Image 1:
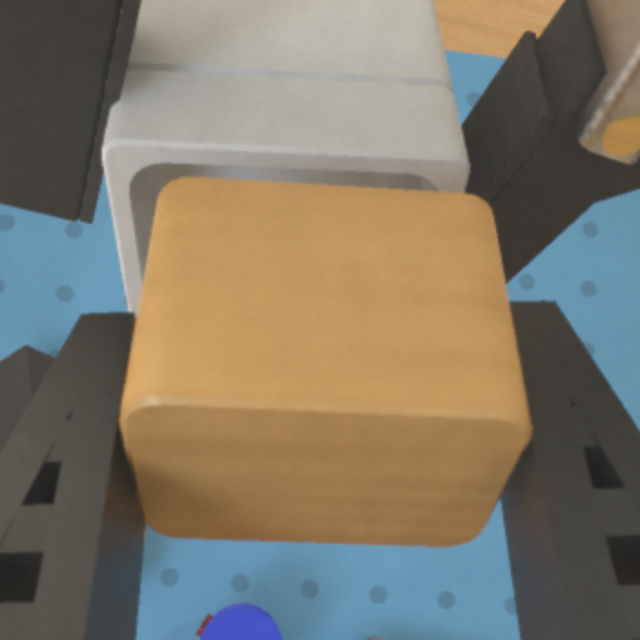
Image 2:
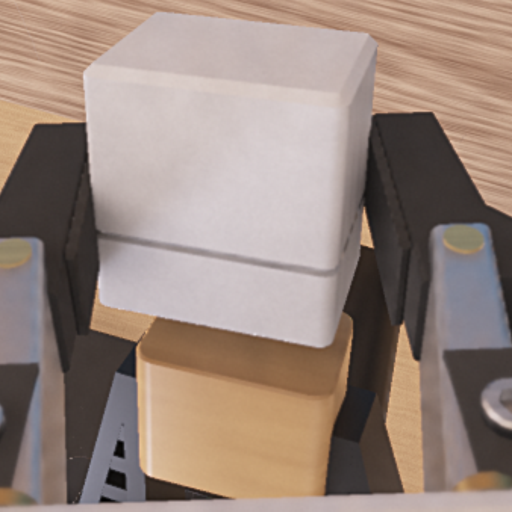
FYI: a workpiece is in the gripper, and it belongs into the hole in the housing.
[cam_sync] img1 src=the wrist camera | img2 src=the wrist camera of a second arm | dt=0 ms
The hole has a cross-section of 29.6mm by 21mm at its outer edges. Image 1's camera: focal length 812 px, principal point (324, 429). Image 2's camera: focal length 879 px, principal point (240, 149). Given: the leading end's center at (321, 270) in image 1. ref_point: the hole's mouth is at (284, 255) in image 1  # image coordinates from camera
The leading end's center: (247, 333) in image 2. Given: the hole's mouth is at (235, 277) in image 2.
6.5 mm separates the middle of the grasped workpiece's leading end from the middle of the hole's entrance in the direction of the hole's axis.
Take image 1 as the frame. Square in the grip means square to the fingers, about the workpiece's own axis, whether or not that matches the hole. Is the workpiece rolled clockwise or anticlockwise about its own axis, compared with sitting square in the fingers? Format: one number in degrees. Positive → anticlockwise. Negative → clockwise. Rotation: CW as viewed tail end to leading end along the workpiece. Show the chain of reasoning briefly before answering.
Across its leading end, its midline runs from (169, 262) to (469, 278)
Square in the fingers, that would run from (171, 272) to (471, 269)
So it's rolled about 5° clockwise
Answer: -5
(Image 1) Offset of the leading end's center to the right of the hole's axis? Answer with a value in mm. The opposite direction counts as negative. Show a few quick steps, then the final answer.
Leading end at (321, 270), hole at (284, 255)
Gap along the axis ≈ 6.5 mm
Pushed straight in, it lands at (319, 224)
Its miss has a component of 35.3 px to the right
Scale that way ≈ 10.02 px/mm
Offset = 35.3 / 10.02 = 3.5 mm
Answer: 3.5
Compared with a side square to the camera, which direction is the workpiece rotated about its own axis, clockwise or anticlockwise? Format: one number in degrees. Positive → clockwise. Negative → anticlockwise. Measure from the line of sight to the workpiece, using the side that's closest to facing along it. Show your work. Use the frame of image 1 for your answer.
Across its leading end, its midline runs from (169, 262) to (469, 278)
Square to the camera, that would run from (170, 270) to (471, 270)
So it's rolled about 4° clockwise
Answer: 4
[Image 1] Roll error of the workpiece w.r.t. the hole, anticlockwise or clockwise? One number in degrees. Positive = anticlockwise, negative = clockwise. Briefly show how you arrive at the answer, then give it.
Across its leading end, its midline runs from (169, 262) to (469, 278)
Matched to the hole, that would run from (169, 262) to (469, 278)
So it's rolled about 0°
Answer: 0
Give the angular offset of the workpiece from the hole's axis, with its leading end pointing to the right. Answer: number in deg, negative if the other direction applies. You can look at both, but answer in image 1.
2
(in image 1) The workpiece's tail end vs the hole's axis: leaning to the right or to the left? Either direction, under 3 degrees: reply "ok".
ok
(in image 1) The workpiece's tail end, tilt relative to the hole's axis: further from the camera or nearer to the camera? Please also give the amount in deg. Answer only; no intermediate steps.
1 degree further
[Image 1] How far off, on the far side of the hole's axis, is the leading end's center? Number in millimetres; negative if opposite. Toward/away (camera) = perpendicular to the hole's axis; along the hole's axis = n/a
-3.9
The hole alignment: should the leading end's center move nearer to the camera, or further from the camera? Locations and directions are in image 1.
Further
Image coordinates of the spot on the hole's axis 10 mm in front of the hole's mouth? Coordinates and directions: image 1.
(284, 327)
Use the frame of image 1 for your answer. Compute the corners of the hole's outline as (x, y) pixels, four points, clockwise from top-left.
(124, 161), (448, 175), (411, 329), (147, 321)
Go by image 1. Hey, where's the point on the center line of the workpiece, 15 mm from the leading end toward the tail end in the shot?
(321, 399)
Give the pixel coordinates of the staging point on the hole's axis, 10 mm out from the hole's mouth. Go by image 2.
(234, 331)
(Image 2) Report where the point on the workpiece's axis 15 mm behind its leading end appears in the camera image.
(244, 409)
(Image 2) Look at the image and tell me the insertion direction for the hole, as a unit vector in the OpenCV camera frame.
[0.01, -0.90, -0.44]
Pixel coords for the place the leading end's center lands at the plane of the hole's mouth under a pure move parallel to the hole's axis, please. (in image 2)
(248, 297)
